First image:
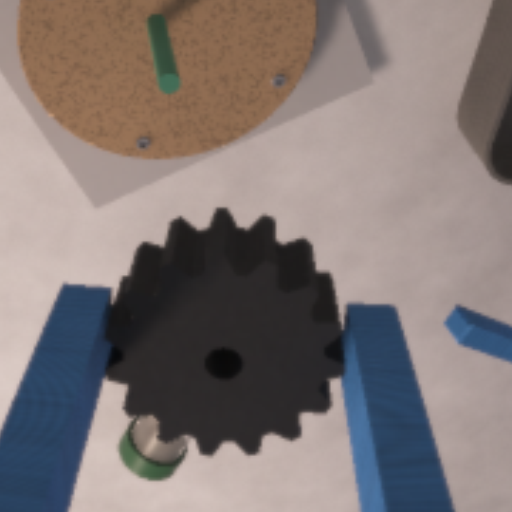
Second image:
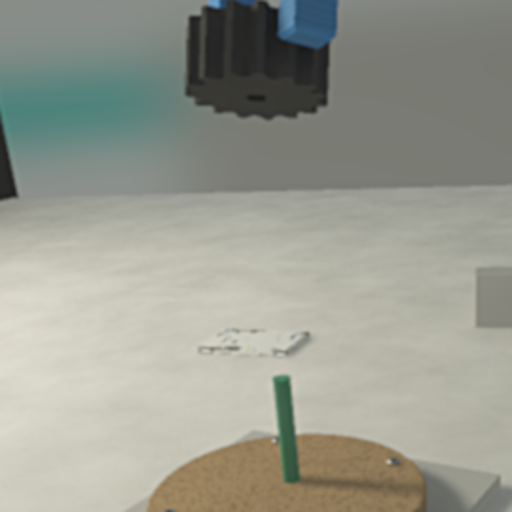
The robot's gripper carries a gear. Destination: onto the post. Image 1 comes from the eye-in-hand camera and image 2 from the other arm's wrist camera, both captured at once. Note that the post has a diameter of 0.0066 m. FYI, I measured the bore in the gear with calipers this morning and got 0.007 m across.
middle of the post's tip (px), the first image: [169, 83]
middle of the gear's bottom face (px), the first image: [227, 309]
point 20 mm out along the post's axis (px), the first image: [177, 121]
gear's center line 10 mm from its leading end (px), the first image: [225, 335]
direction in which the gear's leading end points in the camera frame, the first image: [-0.03, -0.38, 0.92]
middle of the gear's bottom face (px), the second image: [257, 98]
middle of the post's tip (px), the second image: [281, 377]
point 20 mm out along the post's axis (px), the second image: [275, 322]
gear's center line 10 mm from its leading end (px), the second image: [258, 64]
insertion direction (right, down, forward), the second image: [0.08, 0.91, 0.40]
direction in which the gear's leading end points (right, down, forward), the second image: [-0.04, 1.00, 0.08]
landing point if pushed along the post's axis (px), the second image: [284, 377]
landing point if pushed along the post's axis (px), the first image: [172, 81]
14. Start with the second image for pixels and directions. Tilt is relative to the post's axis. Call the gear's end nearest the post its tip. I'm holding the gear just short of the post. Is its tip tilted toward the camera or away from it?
Toward the camera.
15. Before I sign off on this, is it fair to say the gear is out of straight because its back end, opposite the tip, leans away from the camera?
Yes
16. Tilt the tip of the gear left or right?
Right
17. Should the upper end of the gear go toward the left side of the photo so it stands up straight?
Yes
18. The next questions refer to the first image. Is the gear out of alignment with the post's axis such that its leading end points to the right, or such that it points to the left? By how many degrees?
8.8 degrees right
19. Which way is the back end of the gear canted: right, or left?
It's canted left.
